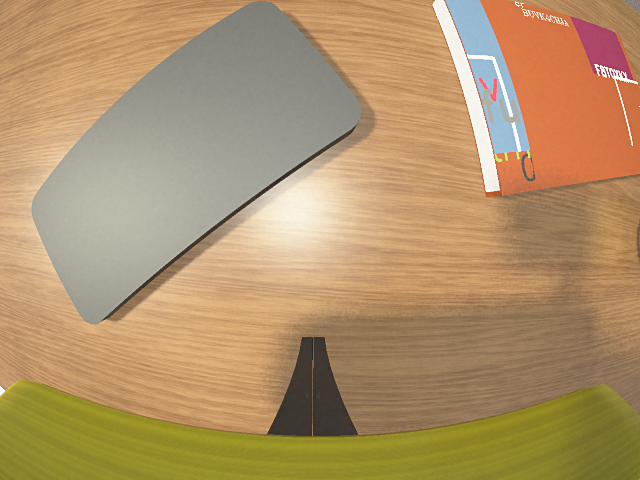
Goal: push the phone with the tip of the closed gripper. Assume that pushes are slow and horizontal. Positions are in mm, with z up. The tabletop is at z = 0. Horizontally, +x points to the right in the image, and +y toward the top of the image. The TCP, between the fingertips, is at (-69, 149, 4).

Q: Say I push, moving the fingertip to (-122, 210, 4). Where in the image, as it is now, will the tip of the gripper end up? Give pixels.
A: (174, 186)

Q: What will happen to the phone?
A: It slides along with almost no turn.
